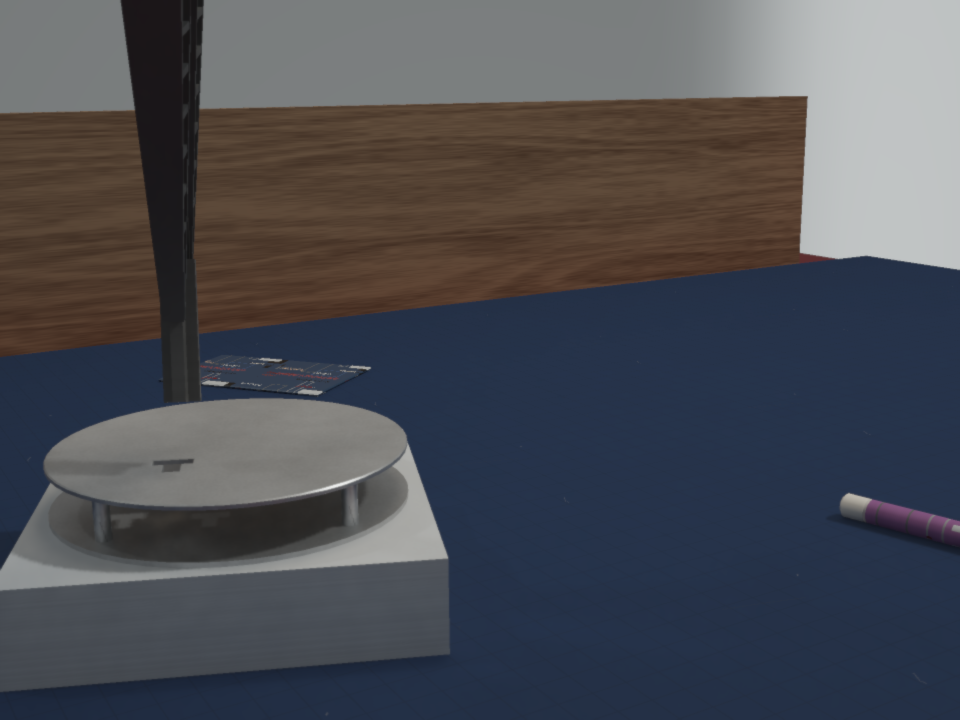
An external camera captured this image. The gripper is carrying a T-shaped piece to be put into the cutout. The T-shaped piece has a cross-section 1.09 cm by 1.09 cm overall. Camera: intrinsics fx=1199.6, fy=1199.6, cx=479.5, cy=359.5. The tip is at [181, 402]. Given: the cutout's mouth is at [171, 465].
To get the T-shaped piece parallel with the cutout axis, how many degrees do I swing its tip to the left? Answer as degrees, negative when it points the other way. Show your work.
Tip at [181, 402]
20 mm back along its center line: [178, 335]
If it were straight, that would be at [176, 337]
The difference has a component of 2.0 px to the right
At about 3.44 px/mm, that's 2.0 / 3.44 = 0.6 mm
Its upper end leans asin(0.6 / 20) = 2° that way, so its tip points to the left
=> -2
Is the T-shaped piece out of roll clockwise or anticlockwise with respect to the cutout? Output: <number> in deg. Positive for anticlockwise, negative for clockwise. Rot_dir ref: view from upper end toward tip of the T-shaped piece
-1
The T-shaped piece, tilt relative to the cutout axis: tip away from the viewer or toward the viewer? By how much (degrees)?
15° toward
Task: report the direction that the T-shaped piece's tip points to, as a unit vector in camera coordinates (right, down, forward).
[0.05, 1.00, -0.02]
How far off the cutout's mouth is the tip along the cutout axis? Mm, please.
20.4 mm
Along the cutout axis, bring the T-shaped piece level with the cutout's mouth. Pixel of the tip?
[185, 466]
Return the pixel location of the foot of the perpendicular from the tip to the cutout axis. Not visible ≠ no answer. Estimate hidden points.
[167, 401]
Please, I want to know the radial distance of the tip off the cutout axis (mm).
4.7
